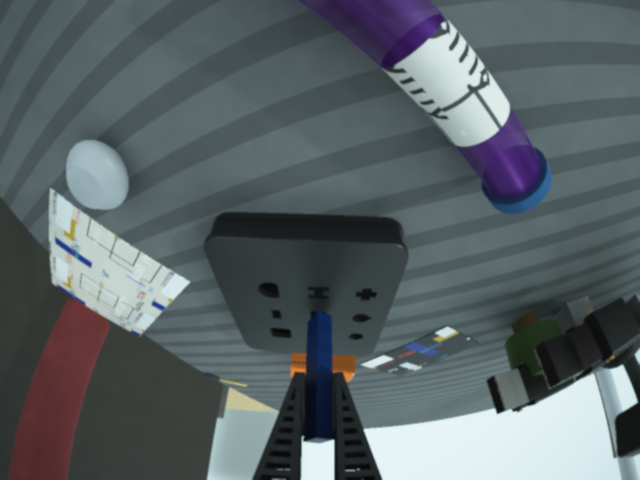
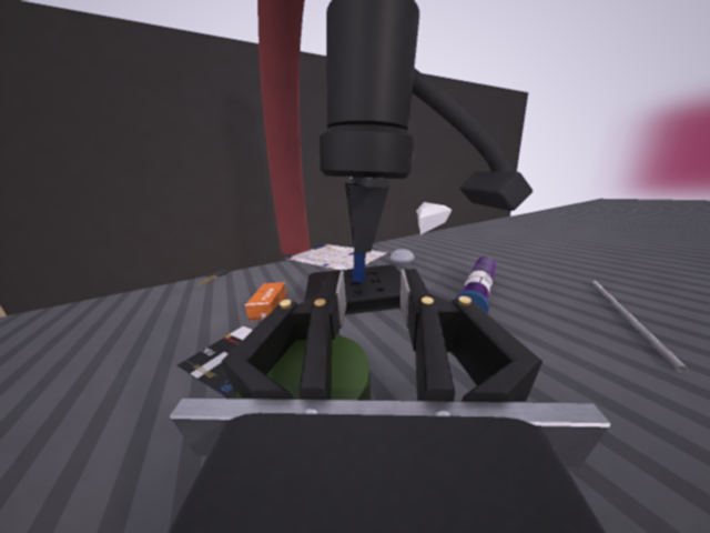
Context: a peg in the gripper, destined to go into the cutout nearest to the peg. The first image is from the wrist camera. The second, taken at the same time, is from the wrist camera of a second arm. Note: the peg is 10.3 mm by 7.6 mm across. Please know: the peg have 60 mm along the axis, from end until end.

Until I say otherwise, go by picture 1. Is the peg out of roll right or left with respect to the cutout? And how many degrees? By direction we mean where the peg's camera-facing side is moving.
right, 30 degrees
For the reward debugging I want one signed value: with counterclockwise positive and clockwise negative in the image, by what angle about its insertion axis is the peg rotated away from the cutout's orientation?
-30°
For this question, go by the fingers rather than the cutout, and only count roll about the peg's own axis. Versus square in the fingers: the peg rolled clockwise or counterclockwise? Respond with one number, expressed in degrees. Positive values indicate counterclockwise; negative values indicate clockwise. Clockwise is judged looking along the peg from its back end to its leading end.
-30
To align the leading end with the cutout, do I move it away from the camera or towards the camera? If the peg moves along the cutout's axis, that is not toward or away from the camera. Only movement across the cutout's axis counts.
away
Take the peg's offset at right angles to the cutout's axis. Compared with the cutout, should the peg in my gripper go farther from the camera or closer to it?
It should go farther from the camera.
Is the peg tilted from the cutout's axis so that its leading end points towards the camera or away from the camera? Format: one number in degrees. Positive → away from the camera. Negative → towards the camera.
+5
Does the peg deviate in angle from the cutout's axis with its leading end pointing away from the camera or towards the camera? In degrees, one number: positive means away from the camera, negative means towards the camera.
+5
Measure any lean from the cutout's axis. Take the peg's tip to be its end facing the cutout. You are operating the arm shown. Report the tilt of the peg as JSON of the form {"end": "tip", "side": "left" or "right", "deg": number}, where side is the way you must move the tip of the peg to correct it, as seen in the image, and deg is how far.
{"end": "tip", "side": "right", "deg": 2}
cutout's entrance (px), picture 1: (318, 316)
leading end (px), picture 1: (319, 318)
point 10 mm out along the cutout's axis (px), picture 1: (317, 334)
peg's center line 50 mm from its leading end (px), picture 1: (318, 417)
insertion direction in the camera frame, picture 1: [0.05, -0.70, 0.71]
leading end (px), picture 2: (358, 280)
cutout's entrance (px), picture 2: (355, 283)
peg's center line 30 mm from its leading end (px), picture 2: (359, 253)
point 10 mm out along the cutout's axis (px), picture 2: (354, 274)
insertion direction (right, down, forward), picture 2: [0.06, 0.94, 0.33]
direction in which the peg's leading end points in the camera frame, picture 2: [-0.03, 0.93, 0.36]
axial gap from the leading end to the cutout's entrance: 2.9 mm
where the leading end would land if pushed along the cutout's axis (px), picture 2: (358, 283)
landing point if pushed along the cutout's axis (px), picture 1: (319, 313)
